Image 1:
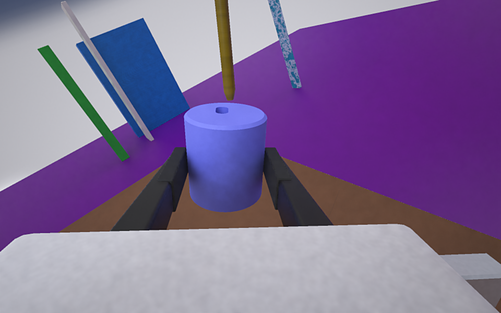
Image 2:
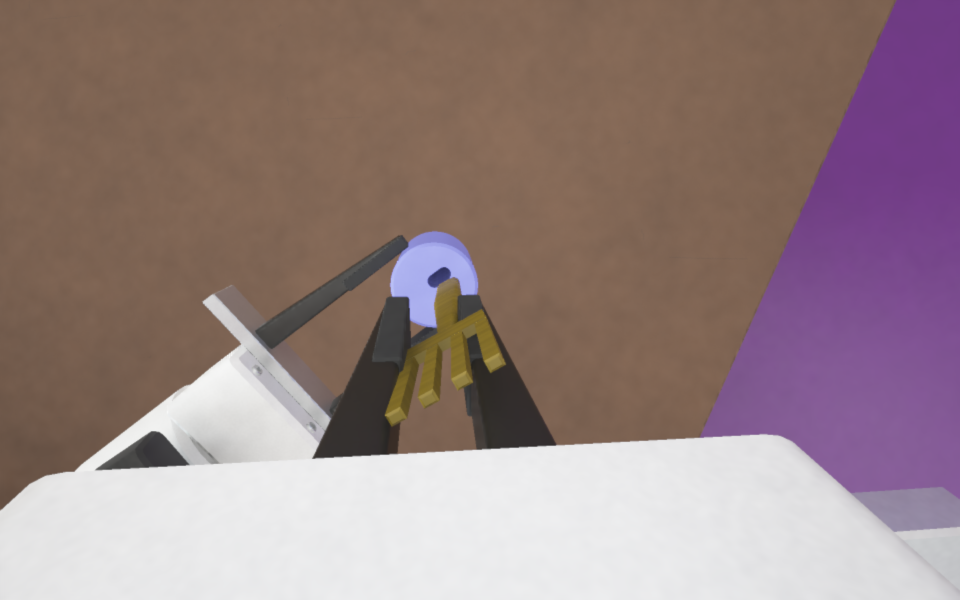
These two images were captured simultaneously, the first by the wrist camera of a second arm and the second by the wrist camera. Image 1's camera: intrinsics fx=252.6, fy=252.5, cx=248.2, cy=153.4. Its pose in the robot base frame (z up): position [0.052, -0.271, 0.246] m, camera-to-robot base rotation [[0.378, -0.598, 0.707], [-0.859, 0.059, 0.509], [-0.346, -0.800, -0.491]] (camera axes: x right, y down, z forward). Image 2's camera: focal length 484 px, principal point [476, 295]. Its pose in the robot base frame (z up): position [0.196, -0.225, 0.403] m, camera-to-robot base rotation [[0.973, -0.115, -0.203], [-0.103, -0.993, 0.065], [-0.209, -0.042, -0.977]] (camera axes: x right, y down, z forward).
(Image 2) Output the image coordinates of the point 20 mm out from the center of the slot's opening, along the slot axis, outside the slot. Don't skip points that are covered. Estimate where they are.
[439, 288]
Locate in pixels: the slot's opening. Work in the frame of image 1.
[222, 110]
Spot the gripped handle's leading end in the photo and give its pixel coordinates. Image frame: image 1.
[230, 99]
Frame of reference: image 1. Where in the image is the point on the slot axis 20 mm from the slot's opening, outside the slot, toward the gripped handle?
[221, 64]
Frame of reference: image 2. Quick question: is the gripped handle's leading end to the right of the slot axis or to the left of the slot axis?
Right
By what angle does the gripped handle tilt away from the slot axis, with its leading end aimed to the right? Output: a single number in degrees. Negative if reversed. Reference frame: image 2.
1.1
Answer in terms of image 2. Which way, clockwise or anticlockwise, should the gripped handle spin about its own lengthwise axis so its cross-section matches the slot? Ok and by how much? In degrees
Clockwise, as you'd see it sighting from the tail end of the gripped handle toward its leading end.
8.2° anticlockwise
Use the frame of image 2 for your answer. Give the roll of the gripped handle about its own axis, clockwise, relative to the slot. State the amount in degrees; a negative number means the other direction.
8.2
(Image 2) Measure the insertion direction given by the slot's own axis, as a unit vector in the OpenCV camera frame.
[-0.07, -0.24, 0.97]
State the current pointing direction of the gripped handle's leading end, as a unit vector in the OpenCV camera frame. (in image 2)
[-0.05, -0.14, 0.99]
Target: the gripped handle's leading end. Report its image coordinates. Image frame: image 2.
[448, 284]
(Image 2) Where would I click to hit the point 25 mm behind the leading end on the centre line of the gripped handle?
[448, 292]
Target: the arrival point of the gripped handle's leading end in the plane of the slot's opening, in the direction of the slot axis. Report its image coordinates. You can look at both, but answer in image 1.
[230, 109]
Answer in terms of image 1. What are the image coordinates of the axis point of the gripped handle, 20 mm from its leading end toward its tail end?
[226, 52]
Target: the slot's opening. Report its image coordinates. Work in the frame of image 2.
[439, 277]
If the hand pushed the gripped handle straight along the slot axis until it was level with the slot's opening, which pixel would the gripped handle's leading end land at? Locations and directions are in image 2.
[448, 282]
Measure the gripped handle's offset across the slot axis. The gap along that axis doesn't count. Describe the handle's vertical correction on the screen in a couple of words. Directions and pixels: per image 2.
Move it up
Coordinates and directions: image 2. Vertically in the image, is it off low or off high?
Low
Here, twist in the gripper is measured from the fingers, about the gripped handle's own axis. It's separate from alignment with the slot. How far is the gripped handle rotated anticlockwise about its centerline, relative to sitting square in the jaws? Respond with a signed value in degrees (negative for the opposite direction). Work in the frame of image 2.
27.9
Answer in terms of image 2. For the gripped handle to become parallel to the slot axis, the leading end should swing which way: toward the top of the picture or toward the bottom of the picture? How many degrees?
6.2° up
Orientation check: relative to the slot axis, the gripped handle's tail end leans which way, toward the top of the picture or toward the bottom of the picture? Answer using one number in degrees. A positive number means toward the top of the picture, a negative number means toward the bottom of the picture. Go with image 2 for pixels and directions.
6.2
